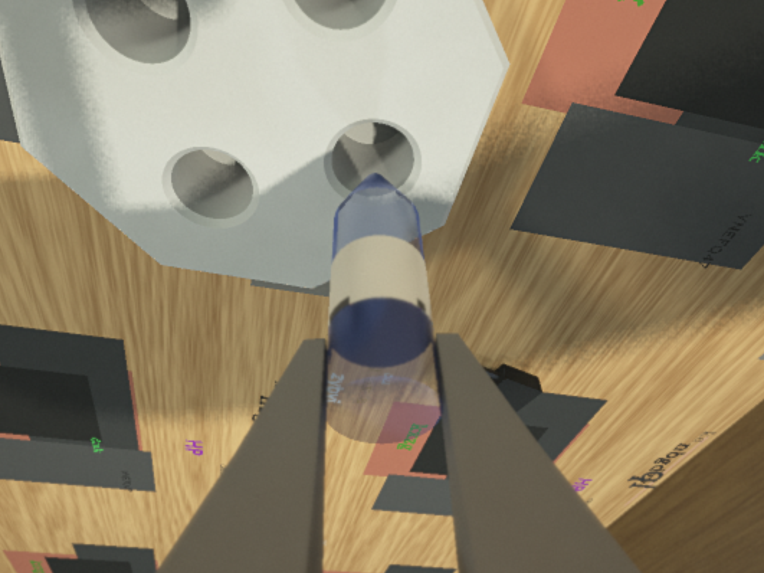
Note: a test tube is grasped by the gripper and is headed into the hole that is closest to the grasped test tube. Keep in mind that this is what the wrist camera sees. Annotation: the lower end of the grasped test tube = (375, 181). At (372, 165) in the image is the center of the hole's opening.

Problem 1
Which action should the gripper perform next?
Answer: It's lined up and straight, so guide it straight in.
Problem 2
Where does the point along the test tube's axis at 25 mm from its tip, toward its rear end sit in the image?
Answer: (377, 244)
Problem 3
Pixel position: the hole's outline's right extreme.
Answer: (414, 163)
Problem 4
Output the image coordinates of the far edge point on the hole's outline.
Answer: (374, 200)
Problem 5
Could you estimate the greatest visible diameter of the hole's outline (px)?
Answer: 83
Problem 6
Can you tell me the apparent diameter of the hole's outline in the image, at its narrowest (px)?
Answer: 74
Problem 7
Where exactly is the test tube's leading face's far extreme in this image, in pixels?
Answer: (375, 189)
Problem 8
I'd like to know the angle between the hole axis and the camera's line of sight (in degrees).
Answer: 31
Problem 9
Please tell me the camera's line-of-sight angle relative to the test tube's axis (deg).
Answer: 33
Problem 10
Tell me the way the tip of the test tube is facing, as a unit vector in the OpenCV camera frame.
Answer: [-0.01, -0.72, 0.69]
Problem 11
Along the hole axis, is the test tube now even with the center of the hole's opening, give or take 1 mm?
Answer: No
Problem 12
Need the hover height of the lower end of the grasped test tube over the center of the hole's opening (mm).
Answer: 8.9
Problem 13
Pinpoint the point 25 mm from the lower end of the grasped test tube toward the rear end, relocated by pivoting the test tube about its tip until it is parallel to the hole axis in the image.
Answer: (377, 244)
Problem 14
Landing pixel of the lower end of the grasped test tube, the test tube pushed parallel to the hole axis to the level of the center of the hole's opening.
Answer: (374, 162)
